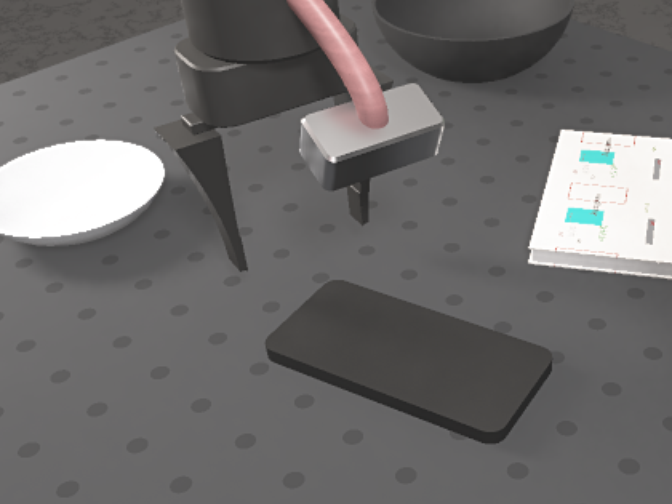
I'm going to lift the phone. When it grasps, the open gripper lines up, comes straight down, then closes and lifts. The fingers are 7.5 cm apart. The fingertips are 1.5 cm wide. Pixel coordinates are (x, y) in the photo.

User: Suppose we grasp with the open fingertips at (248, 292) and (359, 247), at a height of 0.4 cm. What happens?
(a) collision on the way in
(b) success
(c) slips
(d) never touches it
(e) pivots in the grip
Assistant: d
